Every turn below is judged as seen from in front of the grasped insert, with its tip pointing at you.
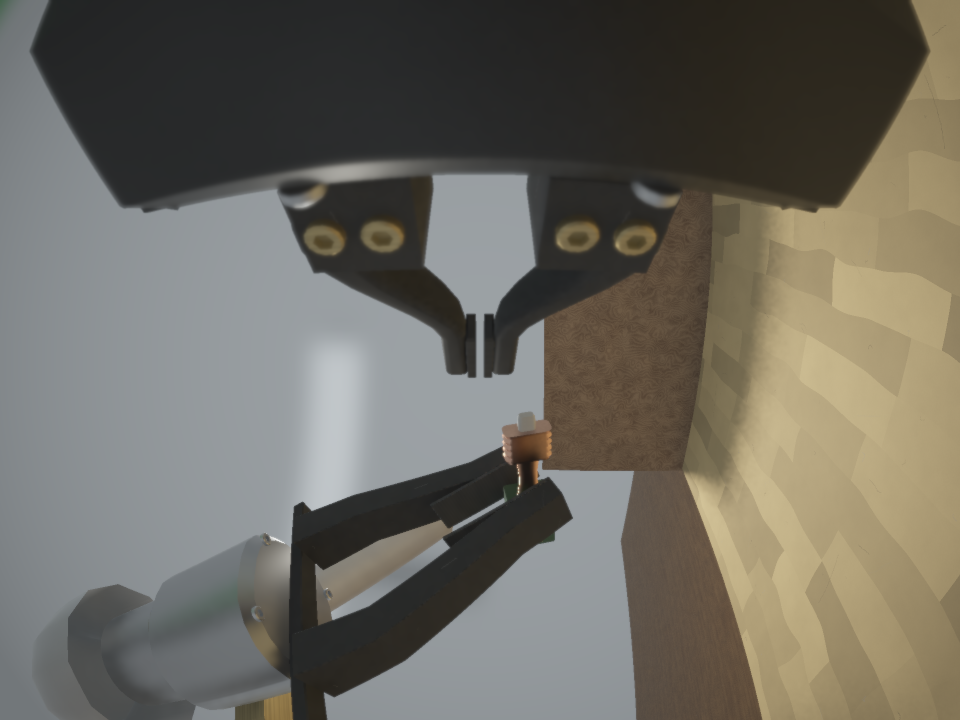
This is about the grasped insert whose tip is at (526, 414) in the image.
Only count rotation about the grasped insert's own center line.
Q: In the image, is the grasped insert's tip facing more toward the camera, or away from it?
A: toward
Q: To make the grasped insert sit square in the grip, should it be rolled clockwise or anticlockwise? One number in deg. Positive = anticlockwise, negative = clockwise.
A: 11.8
